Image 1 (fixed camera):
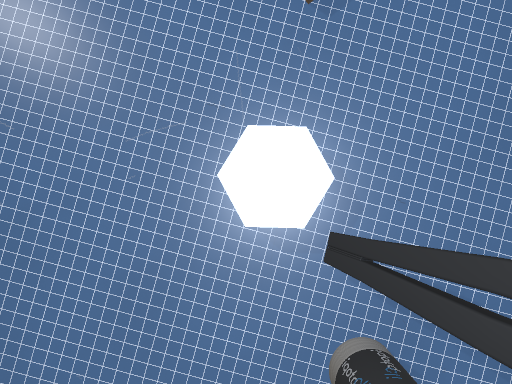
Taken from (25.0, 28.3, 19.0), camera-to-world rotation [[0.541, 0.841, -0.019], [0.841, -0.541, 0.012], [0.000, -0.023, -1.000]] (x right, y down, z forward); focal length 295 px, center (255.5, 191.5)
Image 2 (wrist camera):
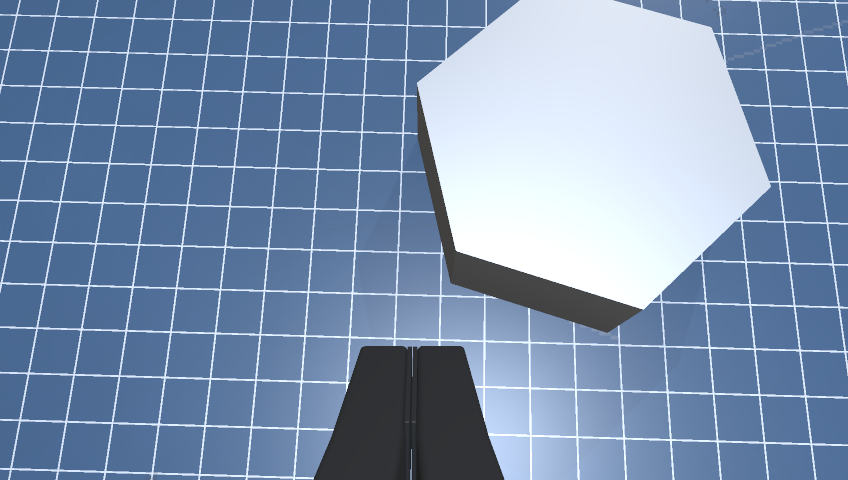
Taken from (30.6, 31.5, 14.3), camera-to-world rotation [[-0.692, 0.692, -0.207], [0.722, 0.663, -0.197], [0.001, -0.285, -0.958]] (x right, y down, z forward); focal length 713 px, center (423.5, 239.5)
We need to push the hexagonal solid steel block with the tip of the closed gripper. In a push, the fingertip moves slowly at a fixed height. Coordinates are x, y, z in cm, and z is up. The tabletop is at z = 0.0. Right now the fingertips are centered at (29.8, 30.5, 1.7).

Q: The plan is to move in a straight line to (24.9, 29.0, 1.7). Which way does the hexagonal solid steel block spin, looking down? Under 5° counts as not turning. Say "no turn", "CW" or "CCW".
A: CW
